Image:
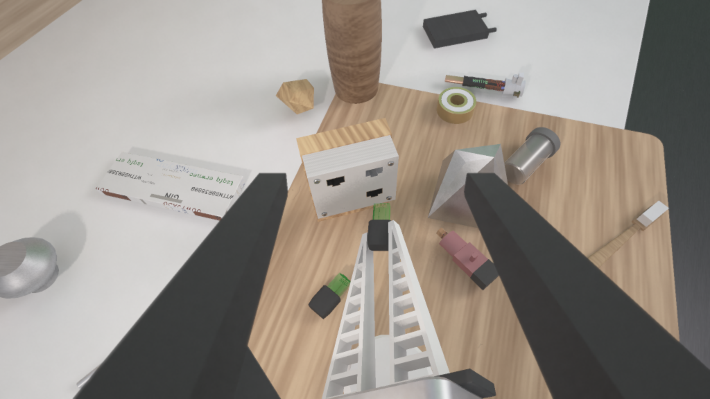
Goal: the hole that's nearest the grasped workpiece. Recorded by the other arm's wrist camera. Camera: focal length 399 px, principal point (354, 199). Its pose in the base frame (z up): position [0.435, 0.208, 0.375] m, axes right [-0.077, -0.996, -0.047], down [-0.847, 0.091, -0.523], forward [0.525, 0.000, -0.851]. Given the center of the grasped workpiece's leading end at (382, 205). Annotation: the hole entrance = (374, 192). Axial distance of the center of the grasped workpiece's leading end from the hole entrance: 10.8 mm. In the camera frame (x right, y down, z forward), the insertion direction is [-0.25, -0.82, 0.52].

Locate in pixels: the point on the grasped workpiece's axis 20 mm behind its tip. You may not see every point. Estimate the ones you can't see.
(380, 229)
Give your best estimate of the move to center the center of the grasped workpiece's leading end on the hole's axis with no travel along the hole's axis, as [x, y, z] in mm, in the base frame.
[-0.5, 2.7, 2.3]
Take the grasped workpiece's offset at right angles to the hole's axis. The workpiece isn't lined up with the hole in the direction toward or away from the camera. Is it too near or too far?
Too far
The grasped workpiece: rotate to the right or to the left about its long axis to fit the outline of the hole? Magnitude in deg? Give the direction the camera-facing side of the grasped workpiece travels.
Unclear from this view: somewhere between 4° left and 25° right. I'd look again from closer, or from another side.
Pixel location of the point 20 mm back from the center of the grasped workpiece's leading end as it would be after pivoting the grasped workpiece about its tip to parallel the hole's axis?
(390, 228)
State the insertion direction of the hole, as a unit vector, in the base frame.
[0.98, 0.18, 0.00]
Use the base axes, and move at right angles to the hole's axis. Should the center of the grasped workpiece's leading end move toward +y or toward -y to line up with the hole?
+y
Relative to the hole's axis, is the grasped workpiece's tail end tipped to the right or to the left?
Left
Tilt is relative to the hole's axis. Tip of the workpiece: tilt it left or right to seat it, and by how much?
Left by 19°
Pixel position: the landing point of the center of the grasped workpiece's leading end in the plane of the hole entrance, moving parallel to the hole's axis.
(378, 193)
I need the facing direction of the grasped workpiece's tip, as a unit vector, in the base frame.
[0.99, -0.16, -0.02]
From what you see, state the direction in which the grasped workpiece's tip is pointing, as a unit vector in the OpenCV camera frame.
[0.09, -0.84, 0.53]
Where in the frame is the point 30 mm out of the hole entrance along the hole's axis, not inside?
(386, 227)
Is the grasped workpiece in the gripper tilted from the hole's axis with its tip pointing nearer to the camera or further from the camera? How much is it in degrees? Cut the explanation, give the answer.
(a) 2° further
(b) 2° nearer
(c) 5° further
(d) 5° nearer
c
